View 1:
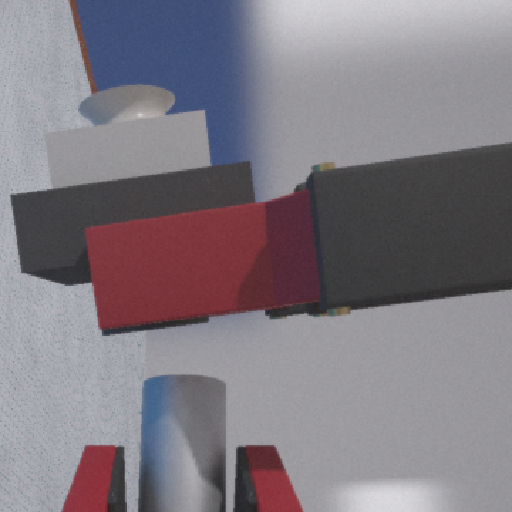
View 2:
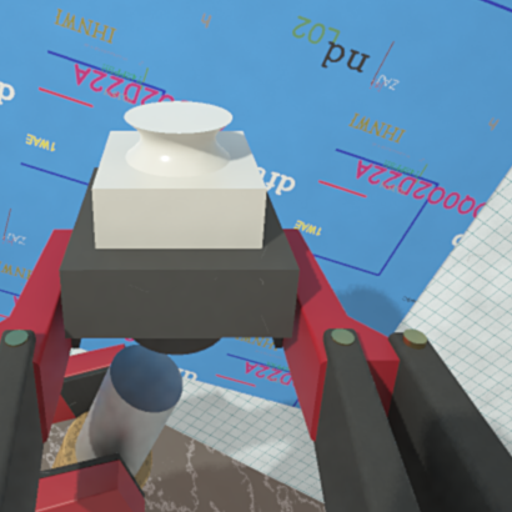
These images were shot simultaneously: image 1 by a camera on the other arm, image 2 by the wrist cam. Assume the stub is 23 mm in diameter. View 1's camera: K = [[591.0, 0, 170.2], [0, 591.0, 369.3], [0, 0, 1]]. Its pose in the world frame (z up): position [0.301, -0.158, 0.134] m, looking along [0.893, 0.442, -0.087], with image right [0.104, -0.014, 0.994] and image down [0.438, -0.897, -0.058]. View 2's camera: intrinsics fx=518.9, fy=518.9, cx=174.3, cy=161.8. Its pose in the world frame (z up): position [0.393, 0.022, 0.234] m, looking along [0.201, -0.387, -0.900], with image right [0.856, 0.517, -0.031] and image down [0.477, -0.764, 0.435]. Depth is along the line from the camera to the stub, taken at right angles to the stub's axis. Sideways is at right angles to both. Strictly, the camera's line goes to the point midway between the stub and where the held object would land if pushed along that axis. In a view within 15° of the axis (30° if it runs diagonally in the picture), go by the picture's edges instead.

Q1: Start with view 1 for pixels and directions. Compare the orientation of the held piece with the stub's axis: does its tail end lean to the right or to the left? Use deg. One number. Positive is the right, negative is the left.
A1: -9
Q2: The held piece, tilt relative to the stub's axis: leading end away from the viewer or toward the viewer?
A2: Away
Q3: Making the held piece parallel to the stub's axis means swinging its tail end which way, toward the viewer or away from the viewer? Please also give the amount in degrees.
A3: Away, 19 degrees
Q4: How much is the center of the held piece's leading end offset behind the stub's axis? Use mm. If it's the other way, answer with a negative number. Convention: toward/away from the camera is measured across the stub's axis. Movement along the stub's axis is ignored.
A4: 4
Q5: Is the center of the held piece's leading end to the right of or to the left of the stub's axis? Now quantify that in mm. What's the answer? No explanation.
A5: Left, 8 mm
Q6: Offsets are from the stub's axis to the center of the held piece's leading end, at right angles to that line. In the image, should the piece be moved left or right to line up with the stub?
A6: Right
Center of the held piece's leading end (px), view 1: [156, 329]
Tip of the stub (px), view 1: [184, 384]
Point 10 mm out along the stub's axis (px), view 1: [185, 350]
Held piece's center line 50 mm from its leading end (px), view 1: [133, 152]
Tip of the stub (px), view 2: [147, 376]
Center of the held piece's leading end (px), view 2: [176, 318]
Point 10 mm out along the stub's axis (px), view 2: [158, 355]
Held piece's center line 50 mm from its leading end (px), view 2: [177, 163]
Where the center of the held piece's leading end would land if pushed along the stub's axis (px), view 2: [157, 355]
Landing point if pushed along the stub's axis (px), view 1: [154, 387]
